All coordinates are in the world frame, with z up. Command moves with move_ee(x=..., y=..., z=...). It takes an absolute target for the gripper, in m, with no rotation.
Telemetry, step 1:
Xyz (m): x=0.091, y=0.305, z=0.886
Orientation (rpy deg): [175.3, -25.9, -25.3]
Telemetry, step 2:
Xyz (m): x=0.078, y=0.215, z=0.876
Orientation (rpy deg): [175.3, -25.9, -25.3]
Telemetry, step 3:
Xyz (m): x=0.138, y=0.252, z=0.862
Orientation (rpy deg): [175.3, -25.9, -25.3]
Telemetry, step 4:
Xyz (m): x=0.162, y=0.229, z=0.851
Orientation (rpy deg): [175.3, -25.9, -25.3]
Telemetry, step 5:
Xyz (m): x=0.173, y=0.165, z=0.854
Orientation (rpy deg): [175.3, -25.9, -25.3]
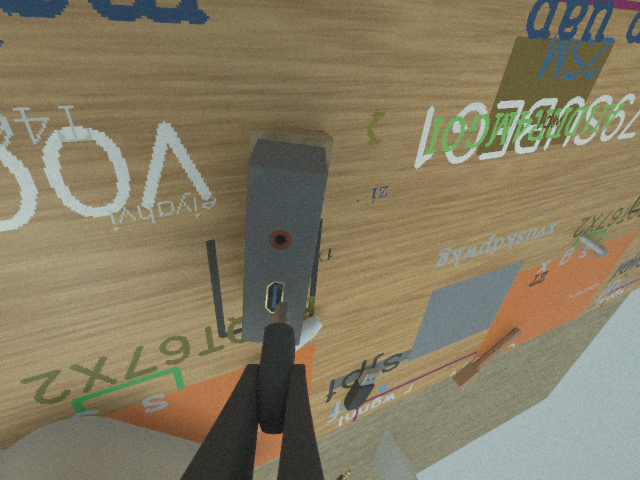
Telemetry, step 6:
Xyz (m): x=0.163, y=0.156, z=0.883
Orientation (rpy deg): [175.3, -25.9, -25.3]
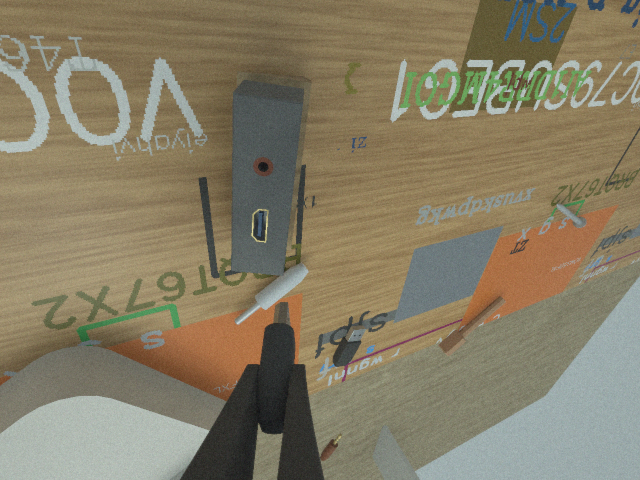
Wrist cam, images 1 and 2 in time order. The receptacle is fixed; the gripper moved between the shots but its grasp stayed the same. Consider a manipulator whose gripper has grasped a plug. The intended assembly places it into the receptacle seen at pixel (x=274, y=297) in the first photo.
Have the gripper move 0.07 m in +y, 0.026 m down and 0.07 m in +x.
move_ee(x=0.233, y=0.226, z=0.857)
